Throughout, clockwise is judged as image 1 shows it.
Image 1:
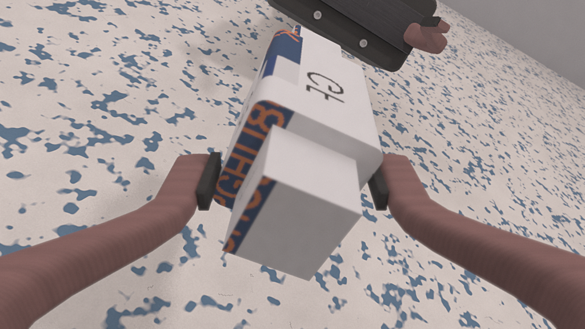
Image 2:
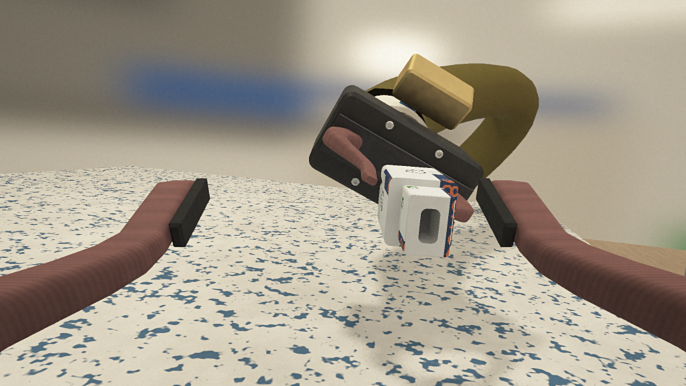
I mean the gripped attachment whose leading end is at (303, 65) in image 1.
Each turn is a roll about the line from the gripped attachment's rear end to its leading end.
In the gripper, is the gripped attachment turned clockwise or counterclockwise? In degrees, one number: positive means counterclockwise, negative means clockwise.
-25

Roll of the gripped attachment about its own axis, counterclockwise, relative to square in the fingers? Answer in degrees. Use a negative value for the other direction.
-25
